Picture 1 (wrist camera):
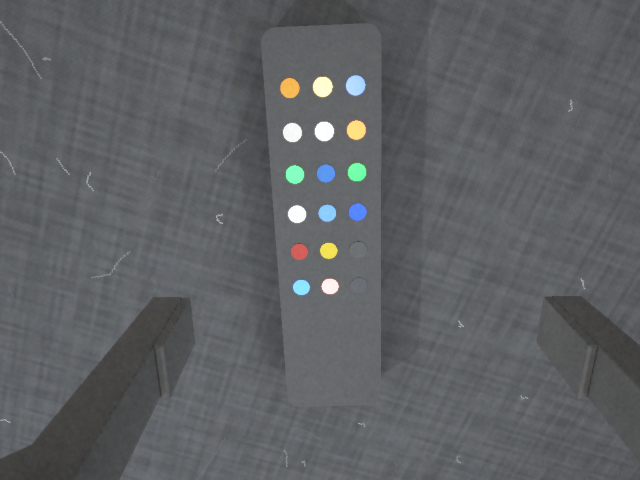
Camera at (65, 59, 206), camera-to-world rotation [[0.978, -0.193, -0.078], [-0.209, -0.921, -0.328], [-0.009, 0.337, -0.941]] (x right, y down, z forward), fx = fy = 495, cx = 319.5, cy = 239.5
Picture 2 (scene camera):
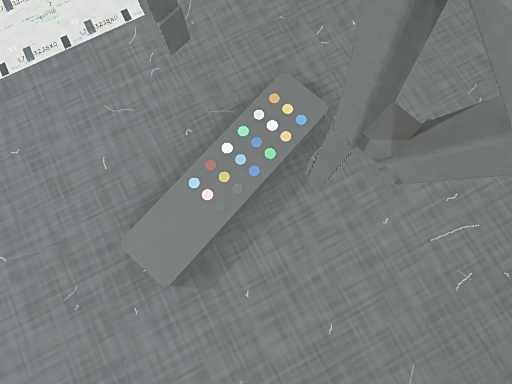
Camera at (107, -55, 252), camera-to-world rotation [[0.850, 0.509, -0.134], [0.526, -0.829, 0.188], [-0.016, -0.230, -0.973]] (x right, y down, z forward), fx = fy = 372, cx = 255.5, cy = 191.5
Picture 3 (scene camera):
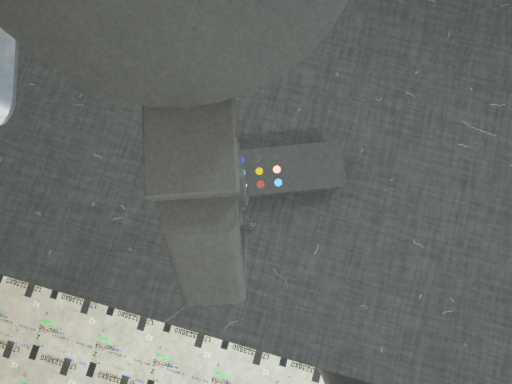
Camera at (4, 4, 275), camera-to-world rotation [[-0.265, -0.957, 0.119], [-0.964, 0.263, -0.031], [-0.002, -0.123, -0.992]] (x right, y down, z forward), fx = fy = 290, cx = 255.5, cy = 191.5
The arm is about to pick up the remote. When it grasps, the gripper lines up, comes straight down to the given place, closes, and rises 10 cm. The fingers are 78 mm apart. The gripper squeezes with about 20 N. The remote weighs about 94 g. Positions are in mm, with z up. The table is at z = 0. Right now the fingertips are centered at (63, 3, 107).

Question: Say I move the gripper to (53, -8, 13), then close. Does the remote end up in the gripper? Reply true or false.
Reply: true

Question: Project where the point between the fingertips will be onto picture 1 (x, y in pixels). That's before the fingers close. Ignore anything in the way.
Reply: (329, 237)

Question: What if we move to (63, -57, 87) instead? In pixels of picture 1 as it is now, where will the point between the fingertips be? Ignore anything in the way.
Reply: (395, 461)

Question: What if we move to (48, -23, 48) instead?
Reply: (323, 311)

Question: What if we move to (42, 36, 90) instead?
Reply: (251, 183)

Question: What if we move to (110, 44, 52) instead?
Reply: (481, 81)

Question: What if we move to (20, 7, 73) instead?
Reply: (210, 279)

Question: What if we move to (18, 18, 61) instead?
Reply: (204, 232)

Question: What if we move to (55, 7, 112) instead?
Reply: (328, 324)
